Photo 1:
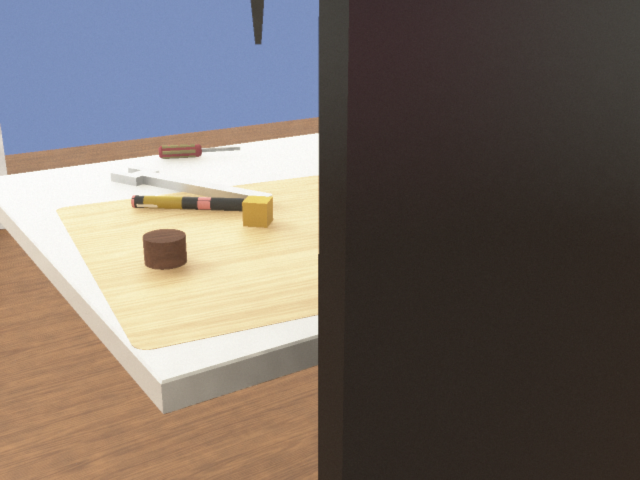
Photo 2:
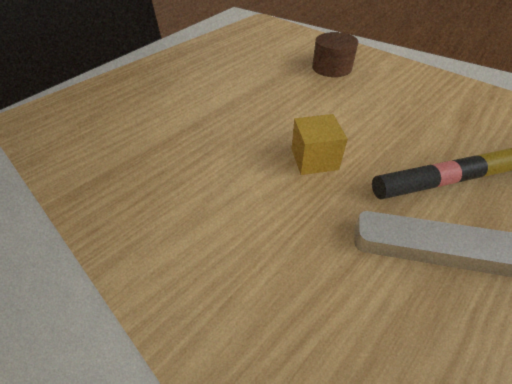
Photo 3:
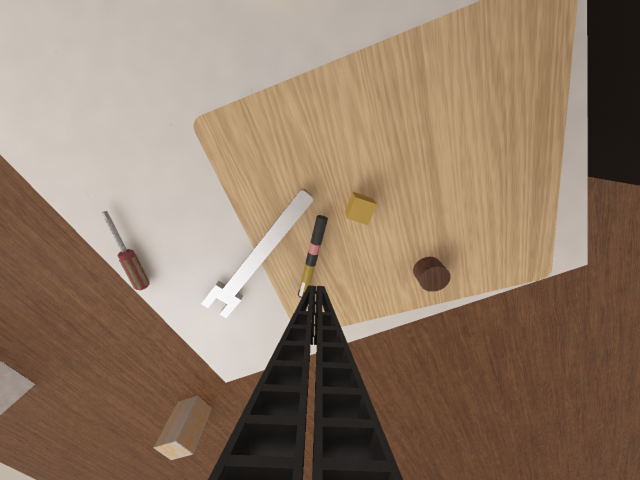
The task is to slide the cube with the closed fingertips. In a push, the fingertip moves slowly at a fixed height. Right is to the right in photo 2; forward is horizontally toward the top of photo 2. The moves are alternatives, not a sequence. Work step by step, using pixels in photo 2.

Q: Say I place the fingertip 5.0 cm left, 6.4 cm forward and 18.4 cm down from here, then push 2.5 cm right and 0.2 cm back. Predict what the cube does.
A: Center of mass: [317, 144]
Path: [271, 131] to [304, 132]
Looking along the push, its line passes 1.0 cm left of the center of mass.
Pushing on the left turns it clockwise.
Answer: It slides, and turns clockwise by about 20° (seen from above).

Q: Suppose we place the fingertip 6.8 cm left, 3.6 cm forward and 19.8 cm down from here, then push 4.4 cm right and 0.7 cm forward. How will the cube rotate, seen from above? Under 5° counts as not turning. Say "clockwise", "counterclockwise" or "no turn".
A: Center of mass: [317, 144]
Path: [248, 170] to [307, 162]
Looking along the push, its line passes 0.7 cm right of the center of mass.
Pushing on the right turns it counterclockwise.
Answer: counterclockwise

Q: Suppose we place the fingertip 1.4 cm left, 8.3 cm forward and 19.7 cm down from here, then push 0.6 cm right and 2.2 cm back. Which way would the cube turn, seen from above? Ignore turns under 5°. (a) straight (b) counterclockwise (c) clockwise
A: Center of mass: [317, 144]
Path: [313, 128] to [325, 145]
Looking along the push, its line passes 1.1 cm left of the center of mass.
Pushing on the left turns it clockwise.
Answer: c

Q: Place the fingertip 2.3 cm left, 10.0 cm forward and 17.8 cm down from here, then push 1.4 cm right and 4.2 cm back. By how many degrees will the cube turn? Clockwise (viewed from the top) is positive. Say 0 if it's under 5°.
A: Center of mass: [317, 144]
Path: [303, 97] to [329, 128]
Looking along the push, its line passes 1.0 cm left of the center of mass.
Pushing on the left turns it clockwise.
Answer: 28
